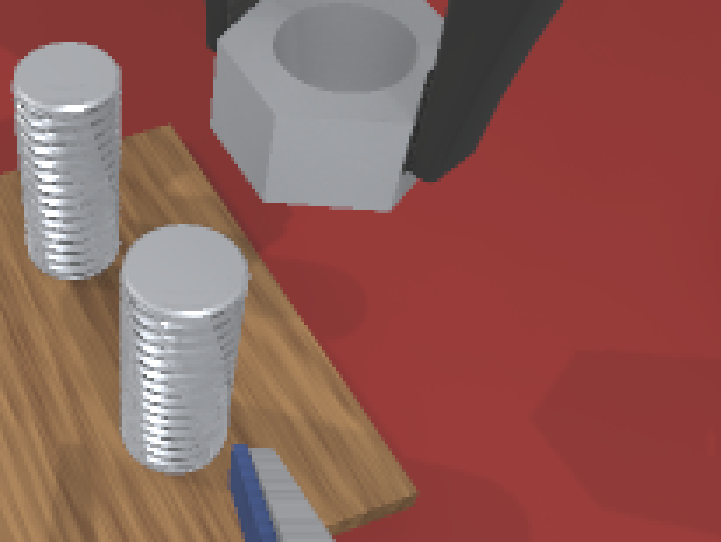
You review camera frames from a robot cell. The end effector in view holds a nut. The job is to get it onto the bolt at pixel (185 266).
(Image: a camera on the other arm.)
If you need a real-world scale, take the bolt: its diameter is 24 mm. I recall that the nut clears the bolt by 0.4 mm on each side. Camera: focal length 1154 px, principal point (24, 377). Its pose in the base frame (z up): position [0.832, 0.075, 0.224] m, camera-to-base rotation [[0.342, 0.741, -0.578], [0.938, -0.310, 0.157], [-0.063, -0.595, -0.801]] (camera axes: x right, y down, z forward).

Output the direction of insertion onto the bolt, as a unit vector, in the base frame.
[0.00, 0.00, -1.00]
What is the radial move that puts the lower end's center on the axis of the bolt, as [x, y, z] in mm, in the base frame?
[12.0, -34.6, 0.0]
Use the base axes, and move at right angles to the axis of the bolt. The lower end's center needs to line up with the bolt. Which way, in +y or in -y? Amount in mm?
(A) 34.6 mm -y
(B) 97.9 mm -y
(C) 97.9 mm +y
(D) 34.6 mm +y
A
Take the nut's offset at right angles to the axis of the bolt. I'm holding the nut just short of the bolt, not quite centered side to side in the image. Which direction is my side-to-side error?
Rightward.
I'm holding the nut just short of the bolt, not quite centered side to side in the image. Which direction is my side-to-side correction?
Leftward.
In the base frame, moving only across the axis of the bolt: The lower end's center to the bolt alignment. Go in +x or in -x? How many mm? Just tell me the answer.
12.0 mm +x
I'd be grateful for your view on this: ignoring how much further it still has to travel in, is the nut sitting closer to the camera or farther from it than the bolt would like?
farther
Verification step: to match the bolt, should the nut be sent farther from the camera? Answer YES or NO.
NO
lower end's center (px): (328, 135)
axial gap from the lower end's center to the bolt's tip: 9.5 mm
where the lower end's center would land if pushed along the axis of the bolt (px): (320, 172)
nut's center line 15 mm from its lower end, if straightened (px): (340, 71)
